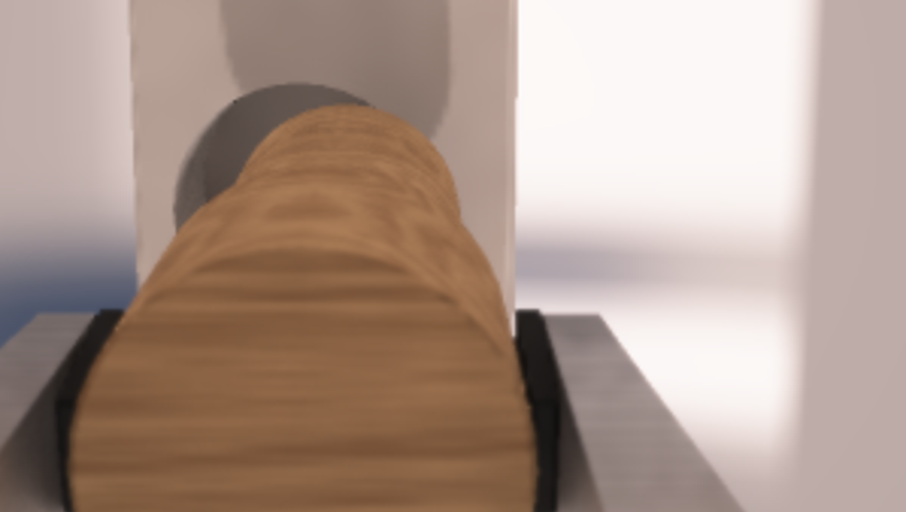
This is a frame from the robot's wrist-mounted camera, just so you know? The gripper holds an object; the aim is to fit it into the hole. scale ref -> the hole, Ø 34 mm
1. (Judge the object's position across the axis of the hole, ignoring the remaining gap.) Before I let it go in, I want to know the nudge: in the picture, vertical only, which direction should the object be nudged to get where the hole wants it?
Down
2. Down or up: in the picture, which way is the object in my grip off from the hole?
up
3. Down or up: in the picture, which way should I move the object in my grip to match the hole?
down
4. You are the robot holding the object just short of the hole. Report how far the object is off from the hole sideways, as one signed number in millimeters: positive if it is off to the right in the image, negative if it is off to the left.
+6.8 mm
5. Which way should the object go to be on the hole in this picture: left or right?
left
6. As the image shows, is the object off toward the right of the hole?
Yes
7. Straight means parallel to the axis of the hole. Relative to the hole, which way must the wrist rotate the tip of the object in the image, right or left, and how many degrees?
Right, 4 degrees
